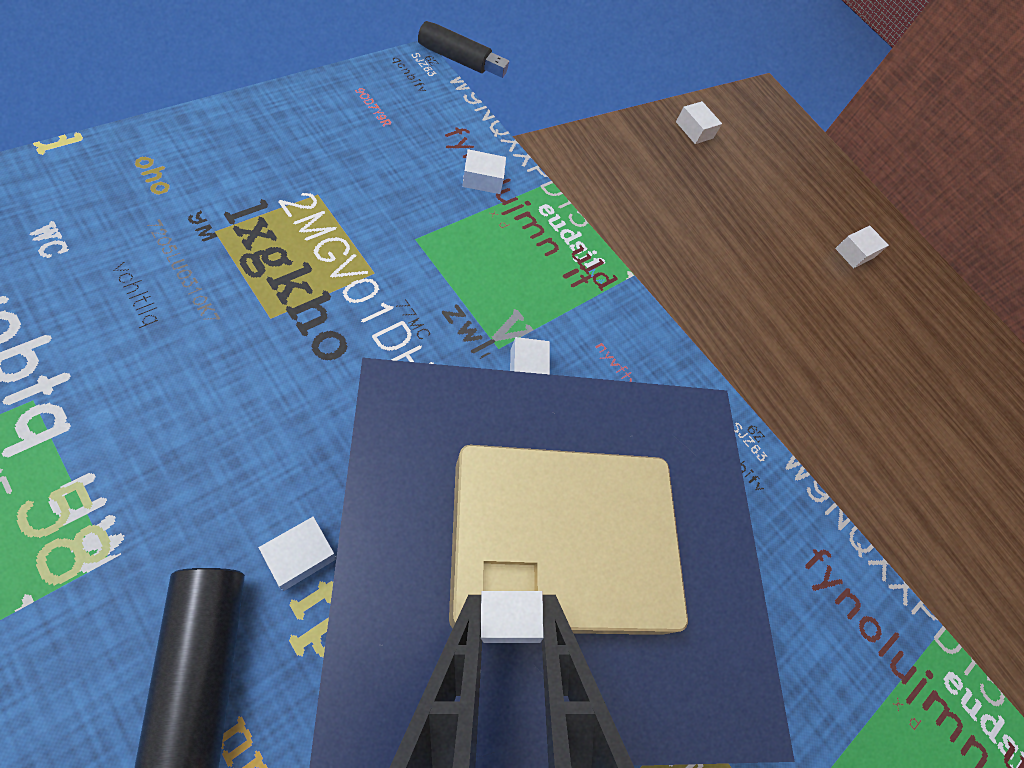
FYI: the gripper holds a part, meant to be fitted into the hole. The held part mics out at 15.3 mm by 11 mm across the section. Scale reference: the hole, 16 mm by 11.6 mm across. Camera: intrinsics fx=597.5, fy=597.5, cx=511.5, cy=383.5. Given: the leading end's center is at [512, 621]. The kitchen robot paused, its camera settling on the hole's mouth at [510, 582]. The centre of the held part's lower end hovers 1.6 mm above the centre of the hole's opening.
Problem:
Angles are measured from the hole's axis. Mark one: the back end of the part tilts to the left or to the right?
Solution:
left

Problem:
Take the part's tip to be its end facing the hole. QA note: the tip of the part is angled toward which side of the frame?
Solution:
Right

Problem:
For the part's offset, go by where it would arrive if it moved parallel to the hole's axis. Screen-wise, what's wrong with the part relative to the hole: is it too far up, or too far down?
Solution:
It's too far down on the screen.

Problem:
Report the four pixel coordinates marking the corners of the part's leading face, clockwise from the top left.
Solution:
[484, 600], [539, 600], [540, 643], [483, 643]

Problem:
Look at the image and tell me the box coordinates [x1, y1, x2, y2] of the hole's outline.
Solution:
[482, 560, 538, 604]

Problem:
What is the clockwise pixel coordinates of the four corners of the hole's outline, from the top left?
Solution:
[483, 560], [537, 562], [538, 604], [482, 603]

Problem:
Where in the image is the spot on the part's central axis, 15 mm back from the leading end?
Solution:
[512, 616]

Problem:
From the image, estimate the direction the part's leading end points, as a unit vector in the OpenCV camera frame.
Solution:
[0.00, 0.45, 0.89]

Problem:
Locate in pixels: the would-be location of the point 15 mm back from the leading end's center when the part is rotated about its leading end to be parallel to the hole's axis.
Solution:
[523, 615]

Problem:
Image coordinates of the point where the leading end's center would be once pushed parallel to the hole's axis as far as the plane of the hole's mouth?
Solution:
[510, 622]
